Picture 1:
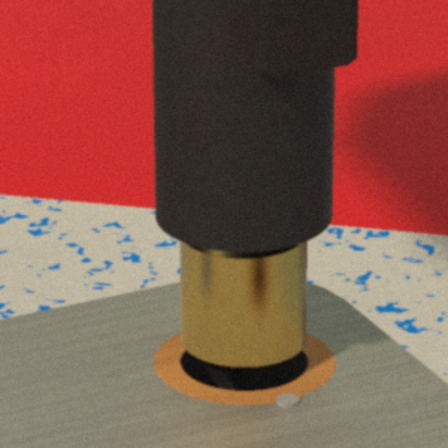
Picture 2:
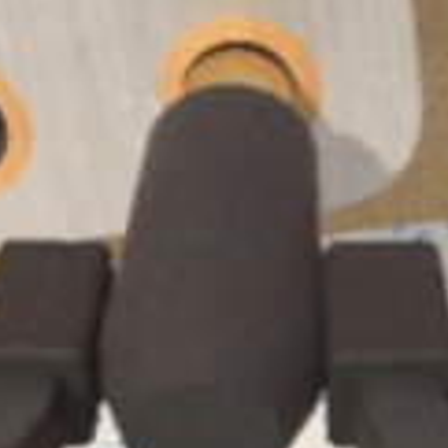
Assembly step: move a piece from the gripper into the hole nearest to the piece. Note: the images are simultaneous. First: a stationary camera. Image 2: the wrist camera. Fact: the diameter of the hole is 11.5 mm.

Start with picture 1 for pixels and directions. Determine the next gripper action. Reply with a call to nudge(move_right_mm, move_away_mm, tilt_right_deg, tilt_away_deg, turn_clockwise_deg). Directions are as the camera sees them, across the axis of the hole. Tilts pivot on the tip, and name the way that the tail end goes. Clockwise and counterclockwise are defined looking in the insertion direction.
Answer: nudge(0.1, 0.0, 0, 0, 0)
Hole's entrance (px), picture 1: (243, 361)
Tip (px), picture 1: (243, 354)
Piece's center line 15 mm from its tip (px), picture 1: (243, 204)
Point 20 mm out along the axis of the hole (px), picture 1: (243, 160)
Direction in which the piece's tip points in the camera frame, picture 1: [0.09, 0.90, 0.42]
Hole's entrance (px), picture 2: (238, 93)
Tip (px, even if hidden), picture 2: (238, 96)
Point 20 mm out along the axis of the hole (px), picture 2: (229, 192)
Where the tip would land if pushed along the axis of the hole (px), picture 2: (238, 93)
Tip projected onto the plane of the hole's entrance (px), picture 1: (243, 362)
